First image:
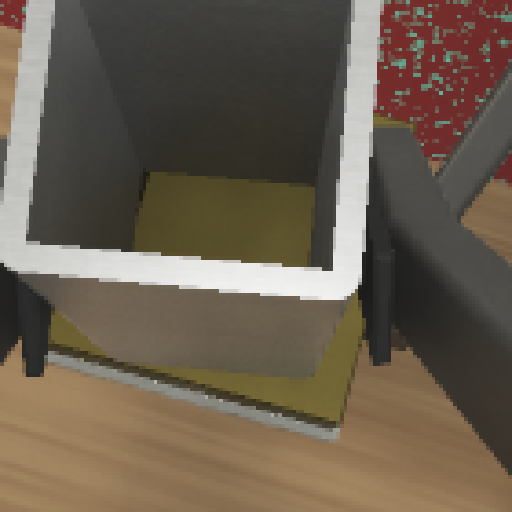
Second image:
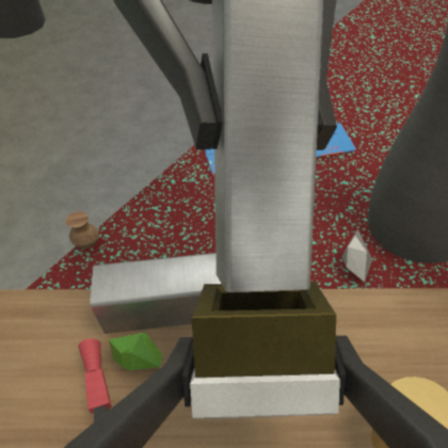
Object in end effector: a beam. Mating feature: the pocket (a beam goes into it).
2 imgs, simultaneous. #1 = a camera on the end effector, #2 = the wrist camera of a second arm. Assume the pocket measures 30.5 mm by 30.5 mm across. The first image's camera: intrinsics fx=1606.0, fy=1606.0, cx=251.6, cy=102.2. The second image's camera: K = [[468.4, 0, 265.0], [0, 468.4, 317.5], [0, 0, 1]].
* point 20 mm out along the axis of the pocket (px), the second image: (261, 241)
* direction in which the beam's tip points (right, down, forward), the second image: [-0.02, 0.96, 0.30]
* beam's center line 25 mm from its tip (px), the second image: (261, 212)
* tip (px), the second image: (260, 281)
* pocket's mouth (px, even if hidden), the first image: (229, 229)
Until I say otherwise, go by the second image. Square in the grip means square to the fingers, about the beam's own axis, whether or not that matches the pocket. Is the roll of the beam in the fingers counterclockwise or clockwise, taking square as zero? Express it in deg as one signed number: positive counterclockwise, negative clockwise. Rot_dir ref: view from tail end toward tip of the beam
-7
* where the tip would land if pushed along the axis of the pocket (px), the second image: (260, 292)
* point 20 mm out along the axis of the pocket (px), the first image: (230, 208)
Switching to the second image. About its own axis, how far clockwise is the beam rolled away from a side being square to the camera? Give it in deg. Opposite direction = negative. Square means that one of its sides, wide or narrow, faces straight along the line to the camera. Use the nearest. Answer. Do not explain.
-12
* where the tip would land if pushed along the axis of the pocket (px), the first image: (220, 268)
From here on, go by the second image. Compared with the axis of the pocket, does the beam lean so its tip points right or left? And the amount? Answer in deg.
left, 2°
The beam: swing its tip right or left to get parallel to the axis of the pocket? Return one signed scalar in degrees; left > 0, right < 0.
-2
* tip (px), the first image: (220, 264)
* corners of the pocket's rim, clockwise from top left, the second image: (221, 287), (299, 286), (309, 307), (217, 309)
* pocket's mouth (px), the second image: (261, 296)
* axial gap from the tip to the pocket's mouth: 4.5 mm
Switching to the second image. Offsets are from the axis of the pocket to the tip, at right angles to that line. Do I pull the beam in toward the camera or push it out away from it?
Pull it in toward the camera, 5.8 mm.
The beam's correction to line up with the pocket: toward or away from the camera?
Toward
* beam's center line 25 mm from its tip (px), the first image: (215, 238)
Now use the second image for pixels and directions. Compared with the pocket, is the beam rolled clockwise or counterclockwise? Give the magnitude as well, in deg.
counterclockwise, 10°
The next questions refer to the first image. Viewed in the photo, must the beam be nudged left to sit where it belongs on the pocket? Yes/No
No
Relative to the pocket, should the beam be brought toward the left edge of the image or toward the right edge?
It should be brought toward the right edge.
